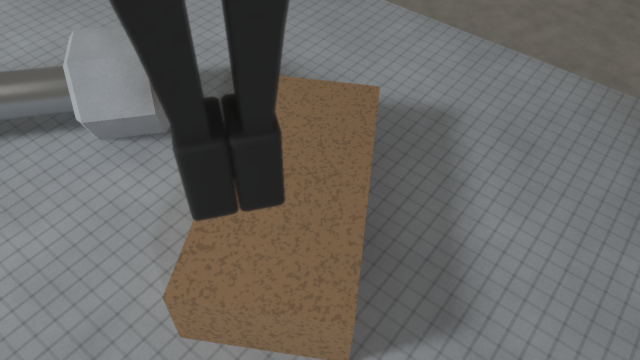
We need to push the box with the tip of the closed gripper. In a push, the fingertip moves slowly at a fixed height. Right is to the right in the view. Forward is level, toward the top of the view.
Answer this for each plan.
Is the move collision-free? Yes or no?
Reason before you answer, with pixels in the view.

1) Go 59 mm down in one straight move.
Path of the gripper's tip: [235, 189] to [258, 331]
Height above the table: 119 mm to 60 mm
Nothing is in the way.
Answer: Yes
